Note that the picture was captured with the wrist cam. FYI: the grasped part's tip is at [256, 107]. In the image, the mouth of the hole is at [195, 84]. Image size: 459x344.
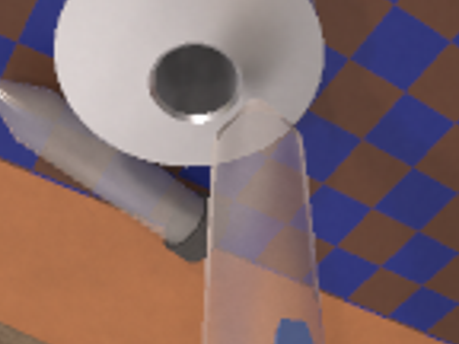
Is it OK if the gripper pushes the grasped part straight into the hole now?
Not yet. Tilt the grasped part's rear end 2.5° away from the camera, pivoting on its tip. Move the grasped part 18.5 mm left and 4.0 mm towards the camera. Then slide it straight in.
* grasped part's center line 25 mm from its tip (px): [258, 155]
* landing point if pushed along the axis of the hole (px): [255, 94]
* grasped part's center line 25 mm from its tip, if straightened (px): [260, 158]
